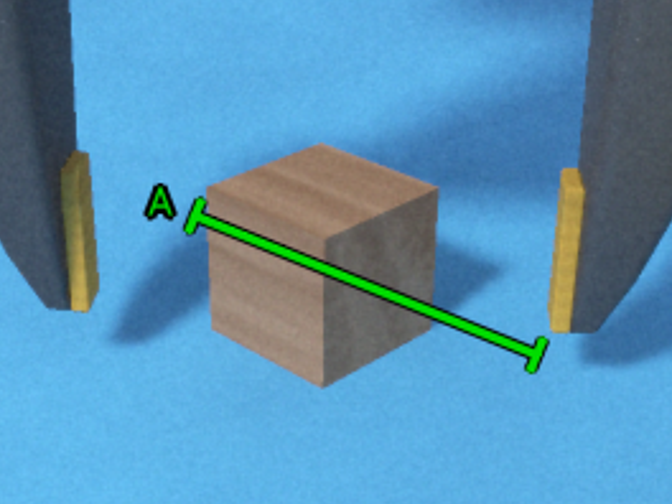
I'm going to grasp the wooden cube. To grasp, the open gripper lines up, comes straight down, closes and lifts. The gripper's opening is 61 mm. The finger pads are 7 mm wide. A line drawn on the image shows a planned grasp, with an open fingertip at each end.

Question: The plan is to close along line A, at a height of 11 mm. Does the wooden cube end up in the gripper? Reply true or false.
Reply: true
